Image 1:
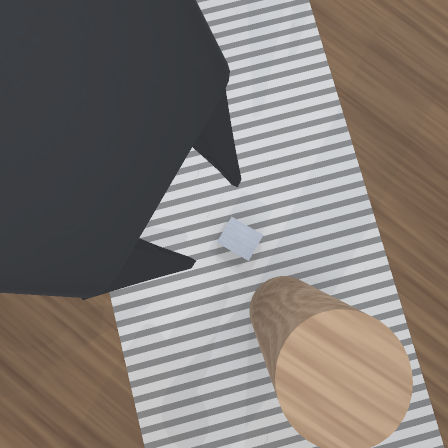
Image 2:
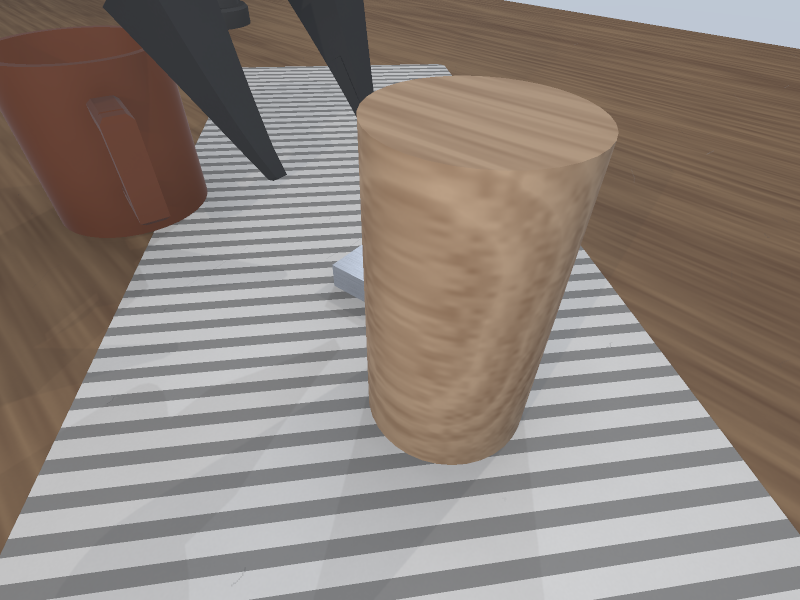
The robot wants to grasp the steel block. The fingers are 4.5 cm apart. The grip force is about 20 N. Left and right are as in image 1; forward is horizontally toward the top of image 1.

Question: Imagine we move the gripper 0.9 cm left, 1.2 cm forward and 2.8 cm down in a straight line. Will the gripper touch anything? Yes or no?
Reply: No
